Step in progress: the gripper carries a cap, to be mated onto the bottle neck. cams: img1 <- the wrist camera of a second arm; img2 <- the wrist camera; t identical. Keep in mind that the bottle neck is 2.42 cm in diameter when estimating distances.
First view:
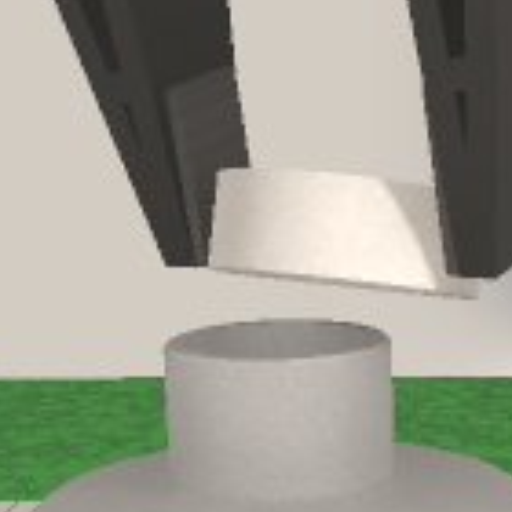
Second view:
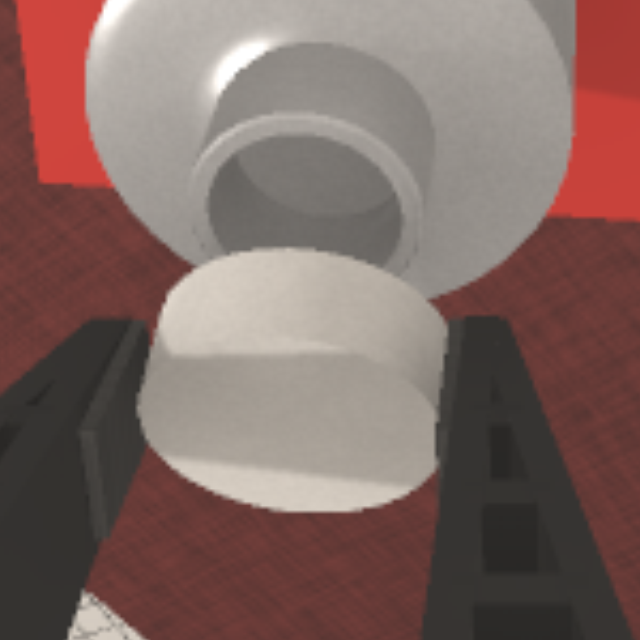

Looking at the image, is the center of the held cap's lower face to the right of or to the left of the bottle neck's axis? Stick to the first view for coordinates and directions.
right
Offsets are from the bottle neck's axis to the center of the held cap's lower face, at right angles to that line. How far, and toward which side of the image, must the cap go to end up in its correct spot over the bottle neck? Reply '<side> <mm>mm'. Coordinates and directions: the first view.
left 7.4mm
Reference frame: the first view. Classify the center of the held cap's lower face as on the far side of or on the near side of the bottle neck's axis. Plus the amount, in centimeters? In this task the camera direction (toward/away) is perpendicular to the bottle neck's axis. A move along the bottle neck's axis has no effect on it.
far side, 1.12 cm
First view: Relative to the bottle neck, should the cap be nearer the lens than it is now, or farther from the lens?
Nearer
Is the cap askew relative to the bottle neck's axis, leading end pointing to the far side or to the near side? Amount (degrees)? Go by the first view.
near side, 10°
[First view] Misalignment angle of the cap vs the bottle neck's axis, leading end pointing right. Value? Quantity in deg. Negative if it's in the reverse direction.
-8
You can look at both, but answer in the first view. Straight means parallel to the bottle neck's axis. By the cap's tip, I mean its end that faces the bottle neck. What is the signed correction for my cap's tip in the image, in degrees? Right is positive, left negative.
8°
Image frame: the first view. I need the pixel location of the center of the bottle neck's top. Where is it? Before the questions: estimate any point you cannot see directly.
(277,338)
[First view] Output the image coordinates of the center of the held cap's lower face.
(343,284)
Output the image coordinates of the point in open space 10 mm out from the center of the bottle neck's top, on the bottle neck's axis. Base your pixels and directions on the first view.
(274,245)
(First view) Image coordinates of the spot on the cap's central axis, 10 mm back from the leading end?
(353,195)
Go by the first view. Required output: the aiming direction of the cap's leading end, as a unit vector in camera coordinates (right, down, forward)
[-0.11, 0.98, 0.16]
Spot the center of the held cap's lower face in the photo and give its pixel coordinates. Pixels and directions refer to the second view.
(308,341)
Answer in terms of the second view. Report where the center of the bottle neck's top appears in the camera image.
(305,215)
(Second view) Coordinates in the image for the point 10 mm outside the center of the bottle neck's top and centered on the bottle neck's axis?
(289,276)
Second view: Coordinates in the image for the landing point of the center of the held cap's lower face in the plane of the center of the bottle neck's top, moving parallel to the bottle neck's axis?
(313,317)
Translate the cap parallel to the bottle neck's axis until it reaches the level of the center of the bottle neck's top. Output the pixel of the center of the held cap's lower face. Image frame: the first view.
(344,318)
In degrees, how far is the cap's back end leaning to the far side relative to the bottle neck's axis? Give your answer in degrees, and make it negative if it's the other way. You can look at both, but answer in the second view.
12
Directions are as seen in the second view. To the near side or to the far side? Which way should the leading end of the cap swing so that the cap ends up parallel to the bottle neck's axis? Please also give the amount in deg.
far side, 12°
